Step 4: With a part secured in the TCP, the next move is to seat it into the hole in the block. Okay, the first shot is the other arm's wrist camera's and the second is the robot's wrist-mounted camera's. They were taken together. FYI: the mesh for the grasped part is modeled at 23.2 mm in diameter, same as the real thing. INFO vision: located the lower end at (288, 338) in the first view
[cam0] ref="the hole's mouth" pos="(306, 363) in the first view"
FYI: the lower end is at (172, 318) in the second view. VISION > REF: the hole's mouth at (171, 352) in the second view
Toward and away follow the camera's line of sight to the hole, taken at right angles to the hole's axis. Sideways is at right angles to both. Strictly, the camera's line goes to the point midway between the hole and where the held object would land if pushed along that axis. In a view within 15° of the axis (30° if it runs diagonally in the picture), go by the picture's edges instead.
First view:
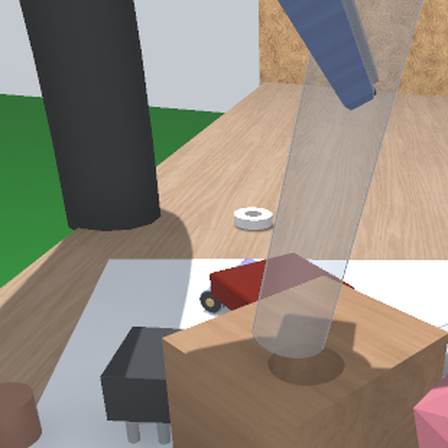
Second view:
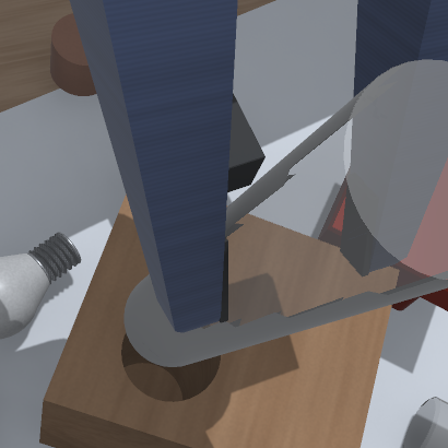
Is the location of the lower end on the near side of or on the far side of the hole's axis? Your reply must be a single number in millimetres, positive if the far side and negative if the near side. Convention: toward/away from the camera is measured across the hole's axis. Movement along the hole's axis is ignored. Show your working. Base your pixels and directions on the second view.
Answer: The second view: lower end at (172, 318), hole at (171, 352)
The first view: lower end at (288, 338), hole at (306, 363)
Let g be the gap along the axis, d the offset away from the second view's camera, and s the offset to the right in the second view
s ≈ -3.9 mm
In the second view it looks 6.9 mm out along the axis: 0.3 g + 0.95 d + 0.03 s = 6.9
In the first view it looks 7.6 mm out along the axis: 0.84 g + 0.44 d + 0.32 s = 7.6
Solving: g = 8.0 mm, d = 4.9 mm
Answer: +4.9

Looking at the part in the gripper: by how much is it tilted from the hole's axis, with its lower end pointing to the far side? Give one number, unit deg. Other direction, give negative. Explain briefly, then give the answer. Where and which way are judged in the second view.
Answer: Lower end at (172, 318)
50 mm back along its center line: (230, 286)
If it were straight, that would be at (212, 239)
The difference has a component of 31.1 px to the near side
At about 4.92 px/mm, that's 31.1 / 4.92 = 6.3 mm
Its upper end leans asin(6.3 / 50) = 7° that way, so its lower end points to the far side
Answer: +7

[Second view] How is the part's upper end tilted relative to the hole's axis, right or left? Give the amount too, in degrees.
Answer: right, 8°

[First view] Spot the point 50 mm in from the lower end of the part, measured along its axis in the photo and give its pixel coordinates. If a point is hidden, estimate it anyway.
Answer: (325, 188)

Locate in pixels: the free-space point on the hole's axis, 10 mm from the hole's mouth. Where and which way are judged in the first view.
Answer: (307, 336)

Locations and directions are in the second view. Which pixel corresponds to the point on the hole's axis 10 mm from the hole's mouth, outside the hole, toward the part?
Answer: (178, 341)

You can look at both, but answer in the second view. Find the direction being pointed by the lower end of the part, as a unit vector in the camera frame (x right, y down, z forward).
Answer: [-0.36, 0.20, 0.91]

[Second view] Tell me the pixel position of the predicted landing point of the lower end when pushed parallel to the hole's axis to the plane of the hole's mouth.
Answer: (167, 328)

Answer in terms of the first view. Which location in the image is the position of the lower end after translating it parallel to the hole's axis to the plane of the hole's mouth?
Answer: (287, 360)

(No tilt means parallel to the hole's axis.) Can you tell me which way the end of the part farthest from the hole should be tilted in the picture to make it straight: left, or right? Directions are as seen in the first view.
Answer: Left
